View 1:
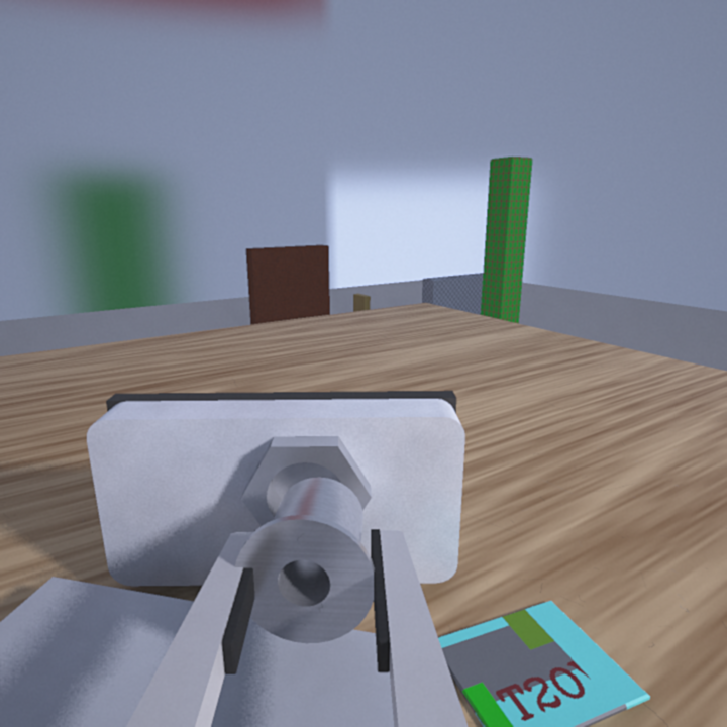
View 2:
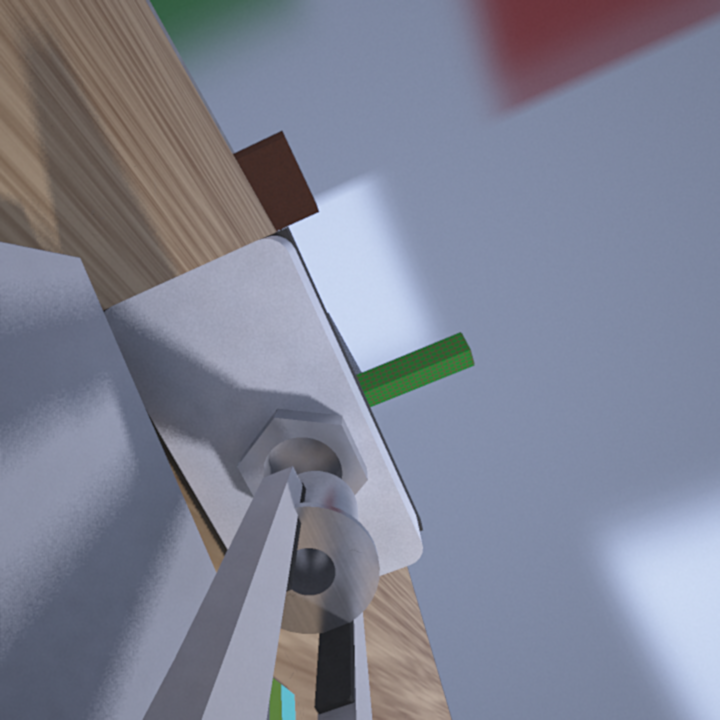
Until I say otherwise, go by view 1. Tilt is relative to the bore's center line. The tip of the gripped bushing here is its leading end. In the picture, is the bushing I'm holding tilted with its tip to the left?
No
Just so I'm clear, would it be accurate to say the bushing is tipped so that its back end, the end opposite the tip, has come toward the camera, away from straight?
Yes
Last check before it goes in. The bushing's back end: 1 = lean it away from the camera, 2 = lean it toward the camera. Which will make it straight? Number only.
1
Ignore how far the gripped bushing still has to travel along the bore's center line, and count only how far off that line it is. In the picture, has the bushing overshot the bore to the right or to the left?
It has overshot to the right.
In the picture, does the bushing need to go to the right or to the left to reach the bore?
It needs to go to the left.
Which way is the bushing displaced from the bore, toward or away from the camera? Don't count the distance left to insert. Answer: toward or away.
toward
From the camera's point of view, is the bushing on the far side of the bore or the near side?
The near side
